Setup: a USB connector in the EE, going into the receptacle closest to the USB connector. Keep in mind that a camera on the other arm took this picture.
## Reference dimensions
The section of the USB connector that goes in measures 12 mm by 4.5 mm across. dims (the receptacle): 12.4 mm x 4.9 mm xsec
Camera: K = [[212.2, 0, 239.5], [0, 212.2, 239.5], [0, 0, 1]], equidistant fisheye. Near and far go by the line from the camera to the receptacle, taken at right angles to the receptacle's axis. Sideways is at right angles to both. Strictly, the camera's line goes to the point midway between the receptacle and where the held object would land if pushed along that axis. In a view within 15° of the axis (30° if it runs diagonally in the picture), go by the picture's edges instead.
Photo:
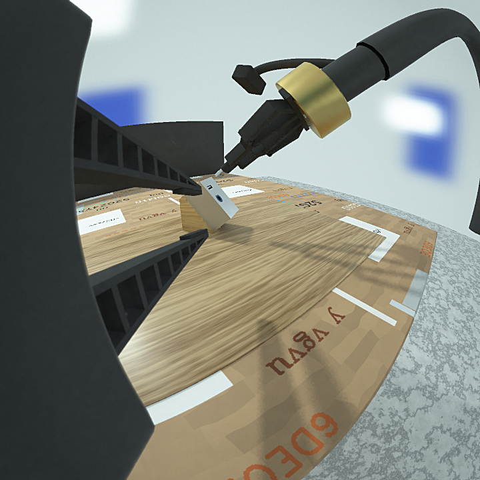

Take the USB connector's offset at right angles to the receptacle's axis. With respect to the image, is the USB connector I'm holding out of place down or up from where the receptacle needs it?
up
